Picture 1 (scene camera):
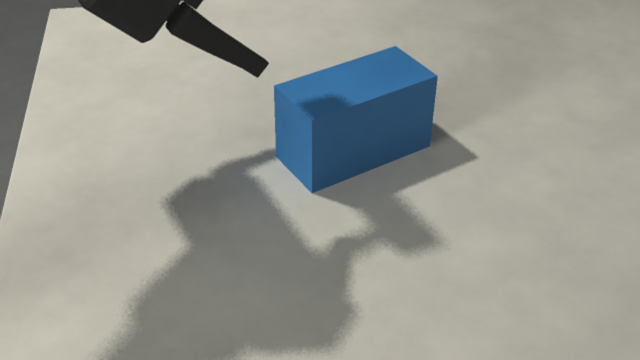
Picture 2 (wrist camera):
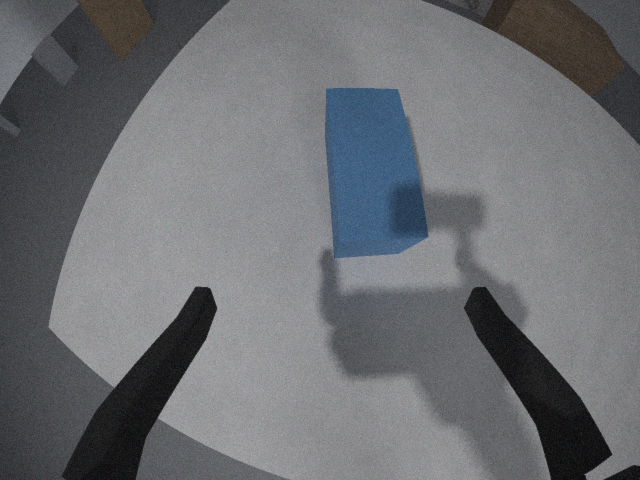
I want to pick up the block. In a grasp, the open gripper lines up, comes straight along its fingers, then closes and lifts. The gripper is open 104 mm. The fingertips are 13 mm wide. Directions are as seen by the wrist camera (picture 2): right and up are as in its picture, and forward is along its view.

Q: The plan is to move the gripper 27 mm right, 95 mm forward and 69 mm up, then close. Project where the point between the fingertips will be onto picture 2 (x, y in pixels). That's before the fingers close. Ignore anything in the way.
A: (370, 179)

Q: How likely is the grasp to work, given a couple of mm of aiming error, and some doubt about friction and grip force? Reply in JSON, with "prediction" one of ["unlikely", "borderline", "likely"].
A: {"prediction": "likely"}

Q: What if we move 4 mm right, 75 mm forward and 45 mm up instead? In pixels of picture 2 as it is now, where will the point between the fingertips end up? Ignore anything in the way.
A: (342, 206)

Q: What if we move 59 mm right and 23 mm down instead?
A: (476, 346)
